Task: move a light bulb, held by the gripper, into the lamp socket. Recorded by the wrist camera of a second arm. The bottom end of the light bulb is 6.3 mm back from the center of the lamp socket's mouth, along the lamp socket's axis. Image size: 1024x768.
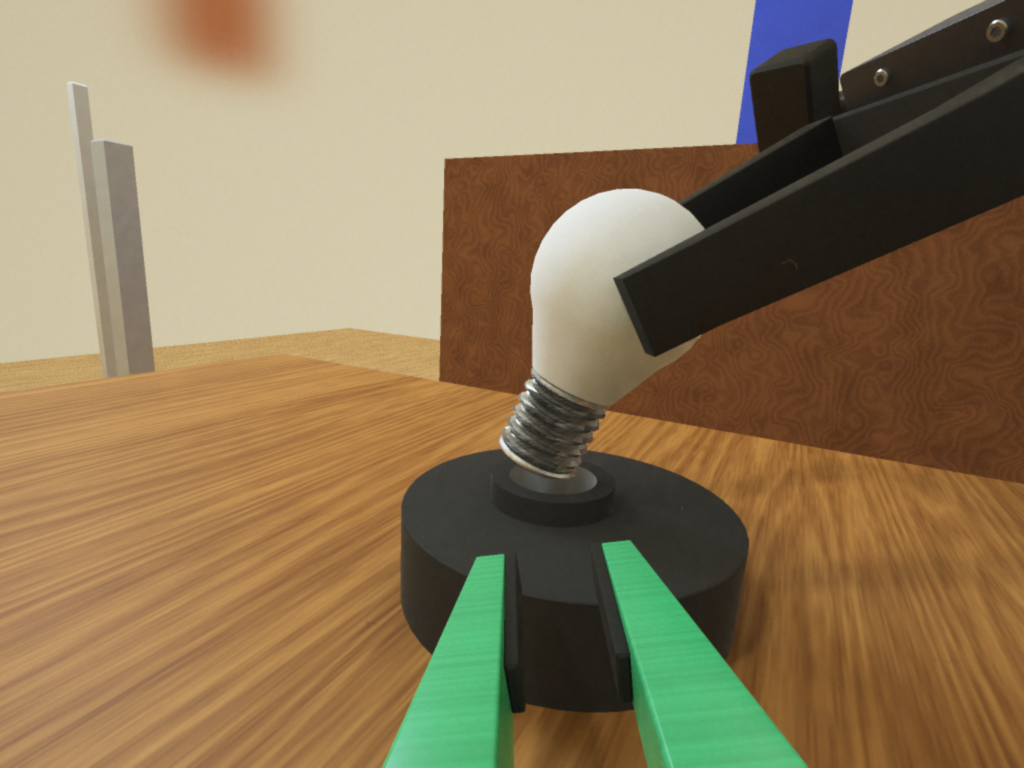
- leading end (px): x=535, y=457
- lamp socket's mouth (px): x=553, y=476
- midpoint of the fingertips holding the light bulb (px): x=596, y=307
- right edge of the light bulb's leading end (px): x=570, y=473
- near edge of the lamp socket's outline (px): x=552, y=494
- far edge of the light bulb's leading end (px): x=537, y=444
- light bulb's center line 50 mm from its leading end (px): x=610, y=307
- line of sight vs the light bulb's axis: 69°
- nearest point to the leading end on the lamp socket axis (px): x=554, y=457
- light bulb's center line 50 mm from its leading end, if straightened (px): x=546, y=291
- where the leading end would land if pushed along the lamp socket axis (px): x=534, y=477
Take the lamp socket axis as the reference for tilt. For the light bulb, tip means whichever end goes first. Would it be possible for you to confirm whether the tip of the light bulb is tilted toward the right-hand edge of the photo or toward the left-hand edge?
It is tilted toward the left-hand edge.
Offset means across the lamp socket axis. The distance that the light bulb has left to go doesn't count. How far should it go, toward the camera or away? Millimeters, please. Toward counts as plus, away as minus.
-2 mm
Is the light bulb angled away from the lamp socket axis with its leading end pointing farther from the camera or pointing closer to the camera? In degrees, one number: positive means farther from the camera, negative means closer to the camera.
3
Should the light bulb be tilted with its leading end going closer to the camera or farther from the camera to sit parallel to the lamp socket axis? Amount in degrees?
closer, 3°
